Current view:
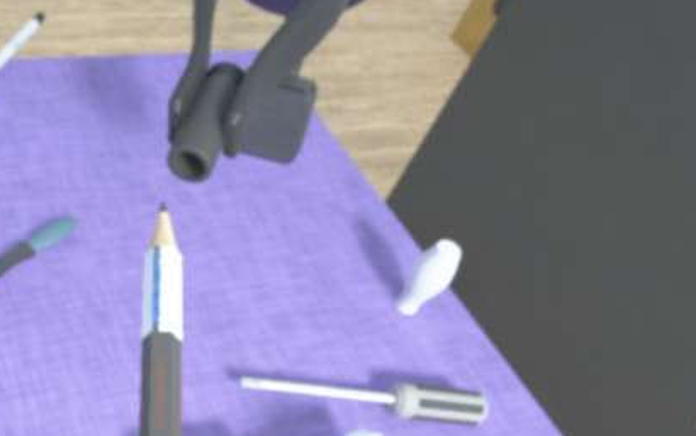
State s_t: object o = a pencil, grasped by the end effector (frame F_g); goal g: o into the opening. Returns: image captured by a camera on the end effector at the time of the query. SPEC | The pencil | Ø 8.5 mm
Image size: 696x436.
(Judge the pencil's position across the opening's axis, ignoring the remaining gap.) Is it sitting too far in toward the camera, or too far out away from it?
Too far in toward the camera

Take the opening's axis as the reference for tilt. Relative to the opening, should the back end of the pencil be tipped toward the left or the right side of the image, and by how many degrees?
Toward the left side, 18 degrees

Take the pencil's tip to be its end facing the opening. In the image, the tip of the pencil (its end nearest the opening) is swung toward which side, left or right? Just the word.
left

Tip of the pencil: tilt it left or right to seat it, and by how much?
Right by 18°

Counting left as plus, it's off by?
1.9 mm

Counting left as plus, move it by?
-1.9 mm
